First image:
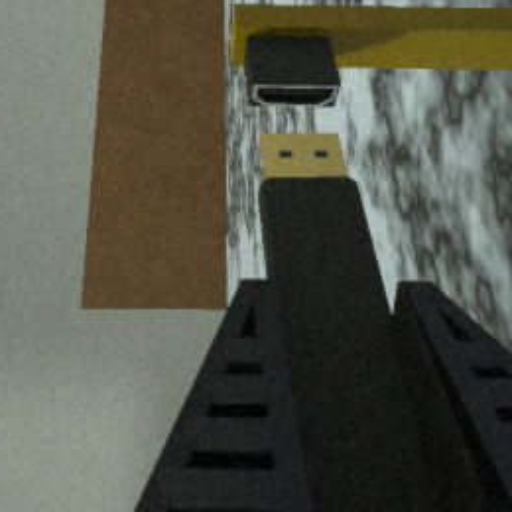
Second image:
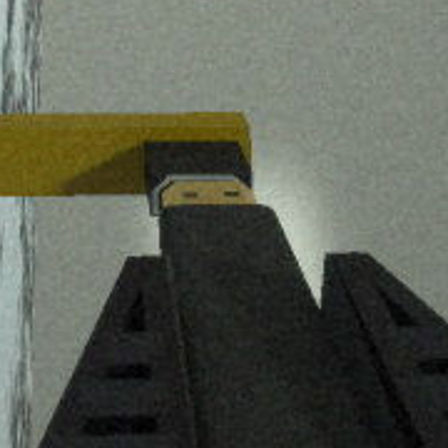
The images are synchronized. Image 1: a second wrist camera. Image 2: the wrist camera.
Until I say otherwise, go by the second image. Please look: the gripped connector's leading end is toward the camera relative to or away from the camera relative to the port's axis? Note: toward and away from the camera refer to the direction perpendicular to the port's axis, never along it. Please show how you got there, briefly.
The second image: tip at (207, 195), port at (201, 195)
The first image: tip at (297, 139), port at (294, 96)
Let g be the gap along the axis, d the offset away from the second image's camera, and s the offset to the right in the second image
s ≈ 0.9 mm
In the second image it looks 0.2 mm out along the axis: 0.47 g + 0.88 d - 0.01 s = 0.2
In the first image it looks 7.5 mm out along the axis: 0.81 g - 0.59 d + 0.03 s = 7.5
Solving: g = 6.8 mm, d = -3.4 mm
So: toward
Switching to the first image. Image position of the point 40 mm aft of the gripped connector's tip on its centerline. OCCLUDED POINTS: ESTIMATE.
(350, 430)
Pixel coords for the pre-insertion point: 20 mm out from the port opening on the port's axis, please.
(312, 201)
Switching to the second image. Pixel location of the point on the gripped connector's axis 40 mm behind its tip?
(270, 410)
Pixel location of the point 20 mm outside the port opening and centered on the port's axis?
(225, 272)
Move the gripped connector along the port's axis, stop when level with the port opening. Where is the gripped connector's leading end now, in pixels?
(200, 173)
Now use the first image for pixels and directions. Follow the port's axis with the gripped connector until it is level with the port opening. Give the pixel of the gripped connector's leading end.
(292, 107)
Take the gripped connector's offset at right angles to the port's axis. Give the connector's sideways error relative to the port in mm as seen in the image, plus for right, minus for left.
-0.7 mm
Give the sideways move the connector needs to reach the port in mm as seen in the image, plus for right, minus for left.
+0.7 mm
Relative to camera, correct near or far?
Near
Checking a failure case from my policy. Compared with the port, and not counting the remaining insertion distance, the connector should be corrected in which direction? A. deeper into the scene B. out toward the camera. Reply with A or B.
B
